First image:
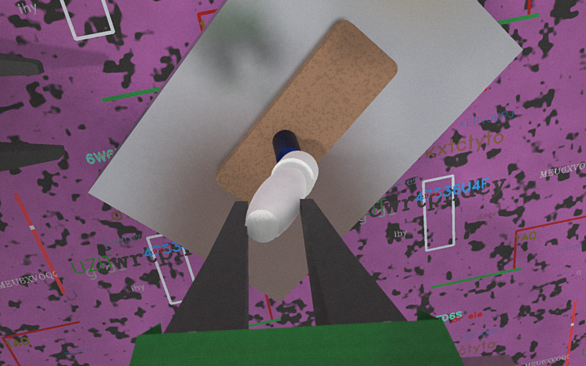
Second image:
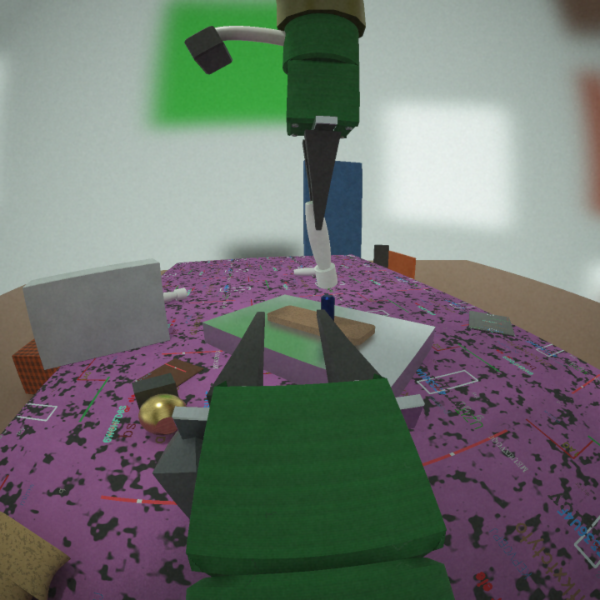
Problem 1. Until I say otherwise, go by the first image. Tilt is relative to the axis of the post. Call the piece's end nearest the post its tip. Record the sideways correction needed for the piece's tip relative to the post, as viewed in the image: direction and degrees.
Left, 12°
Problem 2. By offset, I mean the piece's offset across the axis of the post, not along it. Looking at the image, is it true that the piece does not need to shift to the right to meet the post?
Yes
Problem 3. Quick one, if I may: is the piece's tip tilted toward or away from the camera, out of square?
Away
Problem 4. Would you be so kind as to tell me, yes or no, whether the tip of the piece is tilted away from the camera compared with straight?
Yes
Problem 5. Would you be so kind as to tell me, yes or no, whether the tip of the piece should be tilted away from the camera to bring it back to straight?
No
